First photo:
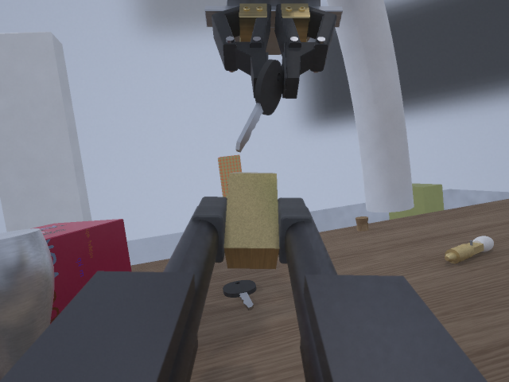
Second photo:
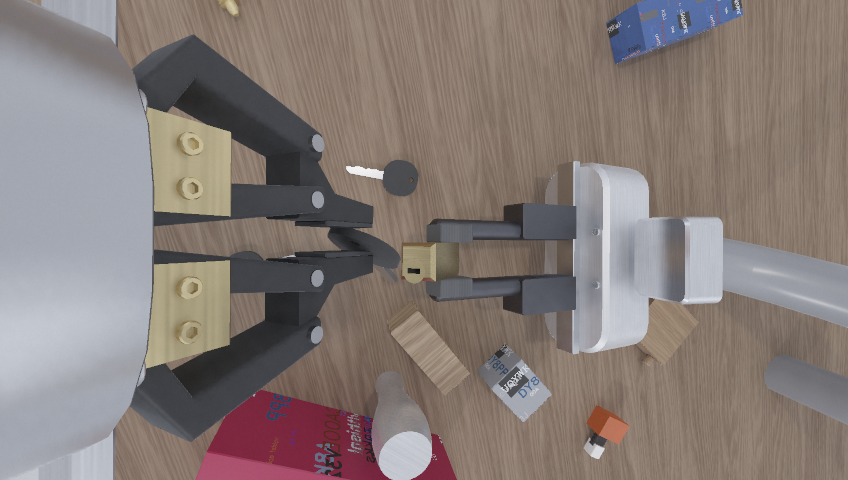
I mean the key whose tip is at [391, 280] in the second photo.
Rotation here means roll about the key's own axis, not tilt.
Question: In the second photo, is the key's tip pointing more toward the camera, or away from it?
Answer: Away
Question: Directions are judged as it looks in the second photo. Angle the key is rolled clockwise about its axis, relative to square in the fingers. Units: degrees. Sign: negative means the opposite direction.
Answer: 16.7
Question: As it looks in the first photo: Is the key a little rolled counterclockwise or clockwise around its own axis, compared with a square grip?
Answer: Counterclockwise
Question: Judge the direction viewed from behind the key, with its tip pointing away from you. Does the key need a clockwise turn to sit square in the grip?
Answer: No
